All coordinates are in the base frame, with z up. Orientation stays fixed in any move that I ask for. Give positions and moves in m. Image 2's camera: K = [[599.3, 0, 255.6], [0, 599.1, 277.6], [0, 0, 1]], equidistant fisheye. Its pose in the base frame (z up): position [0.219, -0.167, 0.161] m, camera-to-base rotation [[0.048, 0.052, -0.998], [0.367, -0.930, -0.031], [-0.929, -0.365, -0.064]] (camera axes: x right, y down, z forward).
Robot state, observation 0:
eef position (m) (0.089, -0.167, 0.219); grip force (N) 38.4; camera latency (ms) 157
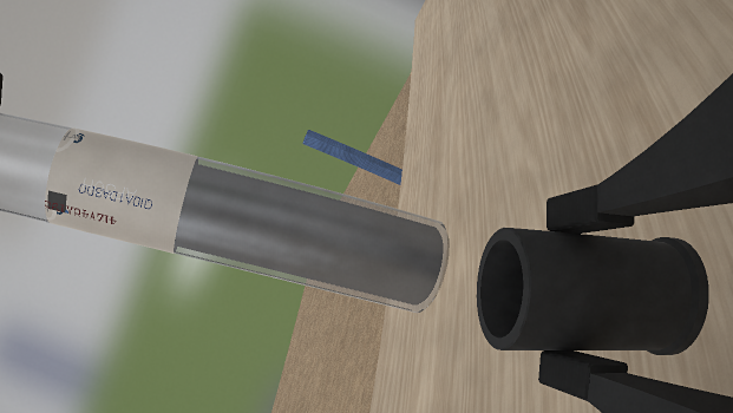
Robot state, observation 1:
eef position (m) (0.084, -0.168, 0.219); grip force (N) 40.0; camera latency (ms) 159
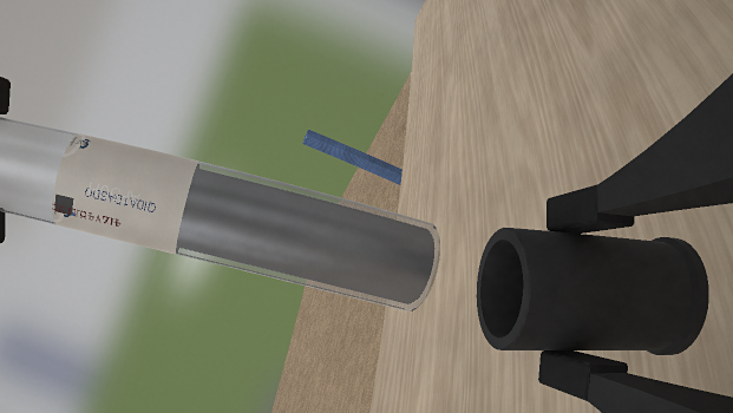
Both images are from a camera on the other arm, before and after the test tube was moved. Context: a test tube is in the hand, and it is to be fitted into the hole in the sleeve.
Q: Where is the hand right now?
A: (0.084, -0.168, 0.219)
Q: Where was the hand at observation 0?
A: (0.089, -0.167, 0.219)
